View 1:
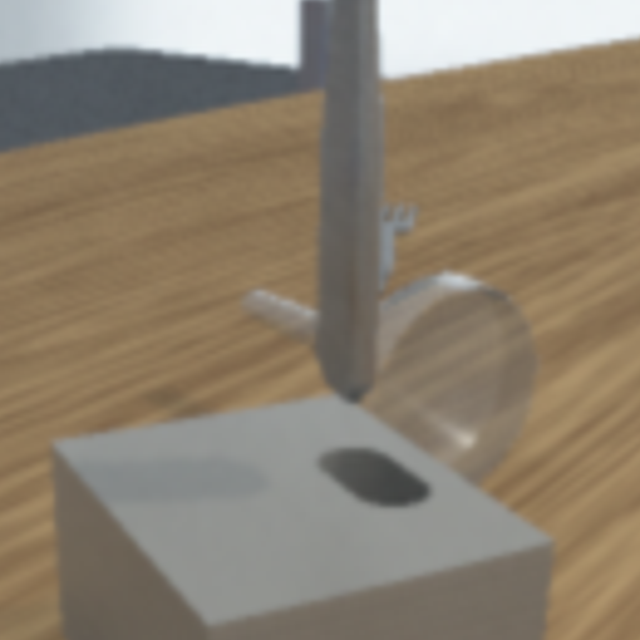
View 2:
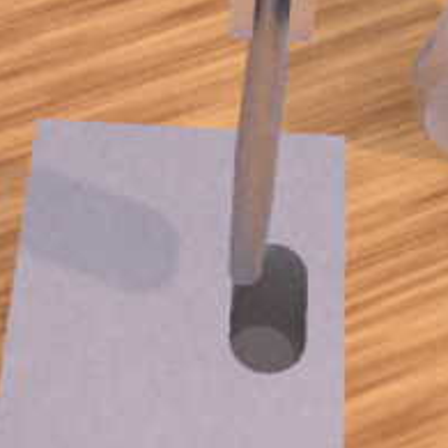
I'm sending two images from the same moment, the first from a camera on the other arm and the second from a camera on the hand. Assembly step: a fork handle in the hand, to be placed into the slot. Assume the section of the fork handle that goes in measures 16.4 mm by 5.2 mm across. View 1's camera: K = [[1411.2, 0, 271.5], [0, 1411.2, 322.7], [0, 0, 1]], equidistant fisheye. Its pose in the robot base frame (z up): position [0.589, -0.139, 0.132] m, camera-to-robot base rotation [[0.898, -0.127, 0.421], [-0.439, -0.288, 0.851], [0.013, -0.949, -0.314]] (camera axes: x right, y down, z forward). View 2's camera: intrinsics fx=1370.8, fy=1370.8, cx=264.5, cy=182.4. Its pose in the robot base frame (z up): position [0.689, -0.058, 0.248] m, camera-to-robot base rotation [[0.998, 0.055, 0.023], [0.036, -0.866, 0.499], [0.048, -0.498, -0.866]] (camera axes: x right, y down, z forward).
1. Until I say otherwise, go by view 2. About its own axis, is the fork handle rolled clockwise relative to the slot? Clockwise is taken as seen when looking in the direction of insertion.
yes
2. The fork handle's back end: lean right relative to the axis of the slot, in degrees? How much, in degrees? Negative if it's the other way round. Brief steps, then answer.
Leading end at (249, 250)
50 mm back along its center line: (264, 73)
If it were straight, that would be at (264, 73)
The difference has a component of 0.0 px right
At about 7.76 px/mm, that's 0.0 / 7.76 = 0.0 mm
Its back end leans asin(0.0 / 50) = 0° that way
=> 0
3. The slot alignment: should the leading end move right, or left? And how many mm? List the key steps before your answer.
Leading end at (249, 250), slot at (268, 306)
Gap along the axis ≈ 13.9 mm
Pushed straight in, it lands at (246, 287)
Its miss has a component of 24.4 px left
Scale that way ≈ 5.93 px/mm
Offset = 24.4 / 5.93 = 4.1 mm
=> right, 4.1 mm
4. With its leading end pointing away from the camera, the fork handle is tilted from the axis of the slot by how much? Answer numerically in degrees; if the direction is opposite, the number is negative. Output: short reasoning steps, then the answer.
Leading end at (249, 250)
50 mm back along its center line: (264, 73)
If it were straight, that would be at (264, 73)
The difference has a component of 0.0 px away from the camera
At about 6.41 px/mm, that's 0.0 / 6.41 = 0.0 mm
Its back end leans asin(0.0 / 50) = 0° that way
=> 0
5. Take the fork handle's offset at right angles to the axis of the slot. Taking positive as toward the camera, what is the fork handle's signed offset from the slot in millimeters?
-3.2 mm
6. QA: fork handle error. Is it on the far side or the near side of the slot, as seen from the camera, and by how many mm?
Far side, 3.2 mm
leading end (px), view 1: (344, 392)
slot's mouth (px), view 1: (373, 476)
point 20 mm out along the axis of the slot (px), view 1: (378, 359)
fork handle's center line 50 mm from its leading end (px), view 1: (353, 78)
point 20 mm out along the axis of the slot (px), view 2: (275, 252)
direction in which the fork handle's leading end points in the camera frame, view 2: [-0.05, 0.50, 0.87]
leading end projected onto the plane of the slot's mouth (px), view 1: (341, 472)
